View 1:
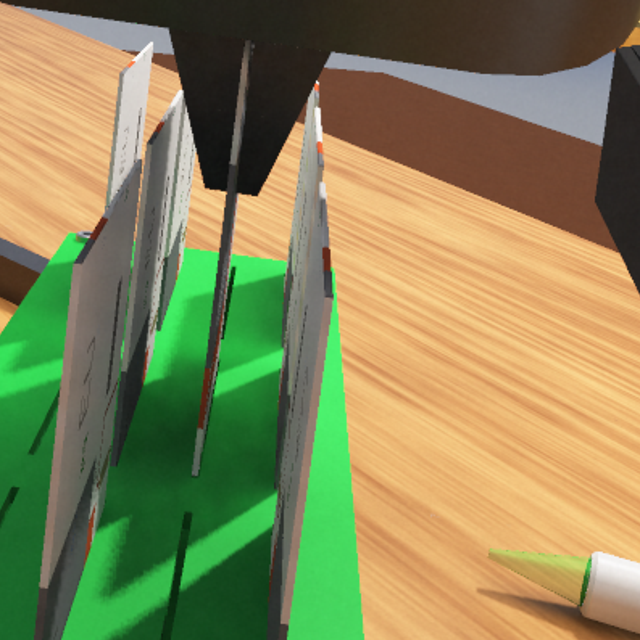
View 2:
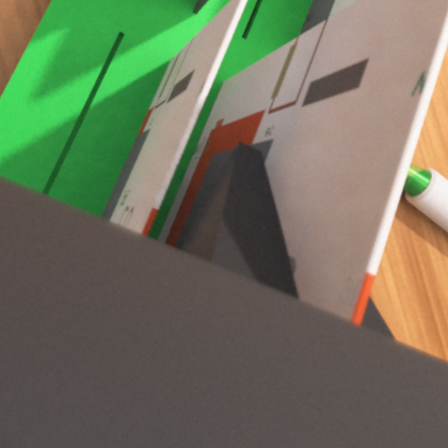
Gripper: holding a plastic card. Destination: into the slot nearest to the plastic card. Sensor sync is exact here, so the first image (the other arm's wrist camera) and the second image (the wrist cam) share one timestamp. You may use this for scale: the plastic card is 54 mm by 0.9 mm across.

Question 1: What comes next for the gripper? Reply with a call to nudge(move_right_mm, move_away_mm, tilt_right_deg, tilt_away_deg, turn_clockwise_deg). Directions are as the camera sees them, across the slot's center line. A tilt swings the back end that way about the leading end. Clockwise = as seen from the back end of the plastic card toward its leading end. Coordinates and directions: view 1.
nudge(0.1, 0.0, 0, 0, 0)

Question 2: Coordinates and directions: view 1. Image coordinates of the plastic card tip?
(206, 411)

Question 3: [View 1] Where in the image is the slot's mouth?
(207, 412)

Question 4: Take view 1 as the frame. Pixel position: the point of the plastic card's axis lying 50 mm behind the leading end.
(241, 131)

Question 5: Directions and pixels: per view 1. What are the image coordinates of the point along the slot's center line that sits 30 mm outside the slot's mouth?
(227, 246)

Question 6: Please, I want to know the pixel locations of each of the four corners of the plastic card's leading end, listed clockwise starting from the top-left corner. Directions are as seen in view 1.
(213, 360), (218, 361), (198, 473), (192, 472)

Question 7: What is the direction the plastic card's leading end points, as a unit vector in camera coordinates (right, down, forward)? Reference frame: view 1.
[-0.11, 0.98, 0.16]

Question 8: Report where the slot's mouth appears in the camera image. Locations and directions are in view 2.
(179, 193)

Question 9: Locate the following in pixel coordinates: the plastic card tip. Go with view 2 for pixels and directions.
(179, 193)

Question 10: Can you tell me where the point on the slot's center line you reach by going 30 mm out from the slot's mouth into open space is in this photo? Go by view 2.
(218, 192)

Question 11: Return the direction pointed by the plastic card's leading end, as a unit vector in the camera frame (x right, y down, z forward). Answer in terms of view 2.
[-0.30, 0.17, 0.94]

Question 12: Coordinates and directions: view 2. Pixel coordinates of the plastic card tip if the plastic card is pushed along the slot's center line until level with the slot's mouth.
(178, 193)

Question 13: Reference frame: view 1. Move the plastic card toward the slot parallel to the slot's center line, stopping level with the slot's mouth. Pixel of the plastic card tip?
(206, 411)
